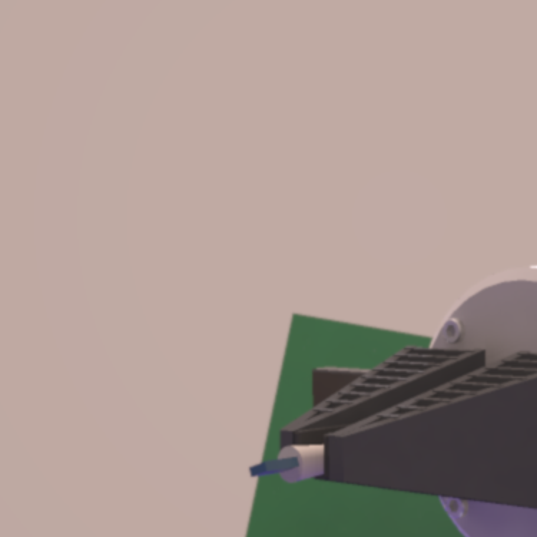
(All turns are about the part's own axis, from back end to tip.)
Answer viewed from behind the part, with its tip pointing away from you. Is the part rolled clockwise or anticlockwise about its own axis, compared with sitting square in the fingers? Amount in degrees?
18° clockwise
